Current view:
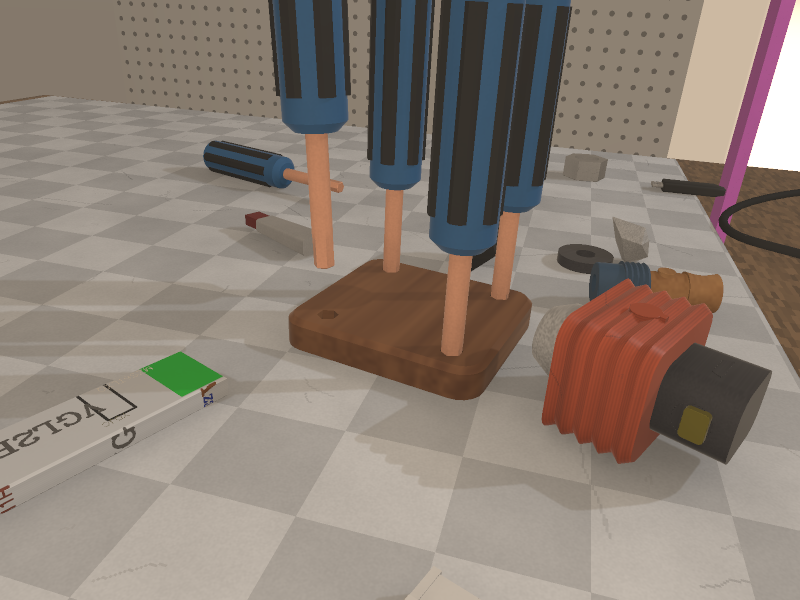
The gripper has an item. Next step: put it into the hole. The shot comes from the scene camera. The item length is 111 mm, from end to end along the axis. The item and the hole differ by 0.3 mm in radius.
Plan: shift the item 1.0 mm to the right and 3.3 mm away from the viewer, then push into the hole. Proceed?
No. Swing the item's back end 3° to the right and 3° toward the viewer, pivoting on its tip. Twist it 10° anticlockwise, as seen from its back end. Then make that move, and slide it straight in.
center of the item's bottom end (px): (324, 266)
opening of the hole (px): (327, 314)
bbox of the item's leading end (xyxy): [315, 263, 332, 268]
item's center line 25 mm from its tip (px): (319, 189)
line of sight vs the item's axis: 70°
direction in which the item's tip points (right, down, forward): [0.01, 0.92, 0.40]
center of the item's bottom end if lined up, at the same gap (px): (327, 262)
